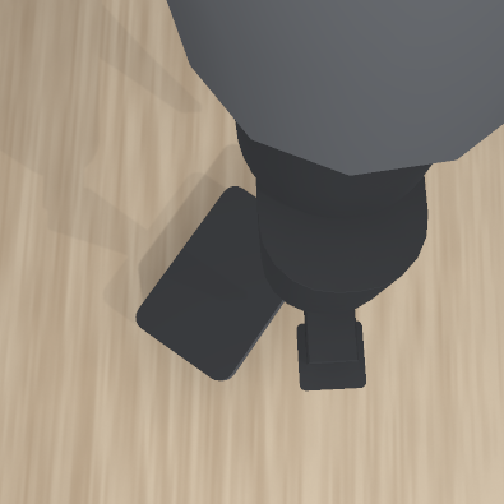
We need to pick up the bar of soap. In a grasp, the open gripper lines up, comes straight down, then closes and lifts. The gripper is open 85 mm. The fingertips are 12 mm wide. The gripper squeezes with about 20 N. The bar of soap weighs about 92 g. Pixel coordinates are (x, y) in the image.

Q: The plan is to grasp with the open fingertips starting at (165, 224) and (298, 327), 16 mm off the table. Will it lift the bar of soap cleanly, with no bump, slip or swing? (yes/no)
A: yes
